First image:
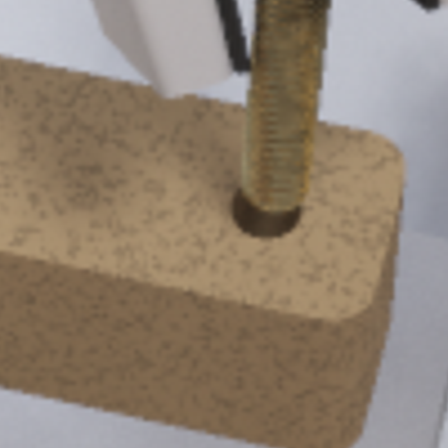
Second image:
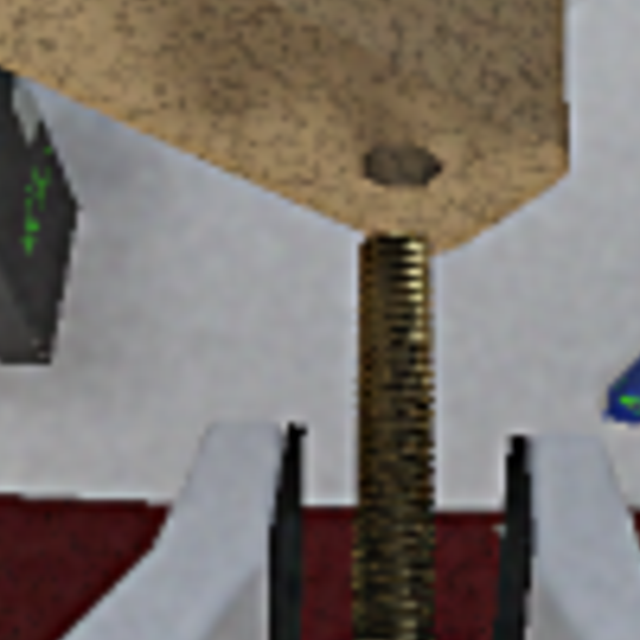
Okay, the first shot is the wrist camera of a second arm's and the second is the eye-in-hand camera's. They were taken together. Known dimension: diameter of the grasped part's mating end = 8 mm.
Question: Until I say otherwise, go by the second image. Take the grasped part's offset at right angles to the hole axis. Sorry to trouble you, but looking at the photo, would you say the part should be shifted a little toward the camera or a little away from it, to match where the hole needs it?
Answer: toward
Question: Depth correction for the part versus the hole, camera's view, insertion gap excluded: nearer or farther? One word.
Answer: nearer
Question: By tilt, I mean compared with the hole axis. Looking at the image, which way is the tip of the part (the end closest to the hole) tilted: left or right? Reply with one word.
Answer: left
